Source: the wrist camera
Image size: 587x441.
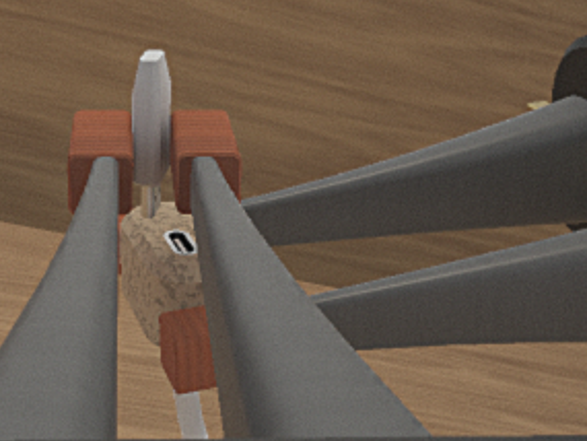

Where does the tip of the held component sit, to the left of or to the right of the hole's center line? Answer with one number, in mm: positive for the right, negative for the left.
-5.7
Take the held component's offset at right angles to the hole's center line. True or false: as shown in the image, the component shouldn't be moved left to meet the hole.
True
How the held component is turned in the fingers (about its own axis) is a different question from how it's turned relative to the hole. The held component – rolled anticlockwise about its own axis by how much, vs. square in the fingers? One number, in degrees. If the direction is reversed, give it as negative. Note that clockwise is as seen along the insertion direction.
-13.7
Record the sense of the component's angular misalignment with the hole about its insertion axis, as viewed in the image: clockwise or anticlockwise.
clockwise
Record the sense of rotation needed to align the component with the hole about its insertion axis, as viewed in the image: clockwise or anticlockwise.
anticlockwise
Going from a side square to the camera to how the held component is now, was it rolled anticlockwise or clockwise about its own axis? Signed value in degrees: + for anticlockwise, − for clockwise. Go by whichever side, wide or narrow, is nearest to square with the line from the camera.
-12.0
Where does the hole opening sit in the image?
[181, 242]
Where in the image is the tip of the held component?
[151, 210]
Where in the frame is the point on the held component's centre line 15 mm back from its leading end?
[151, 134]
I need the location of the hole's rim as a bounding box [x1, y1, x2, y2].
[168, 232, 194, 252]
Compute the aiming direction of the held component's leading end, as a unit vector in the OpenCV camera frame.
[0.00, 0.97, 0.26]
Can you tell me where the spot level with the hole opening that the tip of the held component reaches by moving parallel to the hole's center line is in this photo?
[151, 242]
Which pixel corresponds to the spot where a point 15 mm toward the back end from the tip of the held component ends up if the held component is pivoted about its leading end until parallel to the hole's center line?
[151, 134]
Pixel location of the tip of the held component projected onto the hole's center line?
[181, 209]
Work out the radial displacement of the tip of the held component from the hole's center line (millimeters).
5.7
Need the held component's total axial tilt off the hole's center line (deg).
0.0
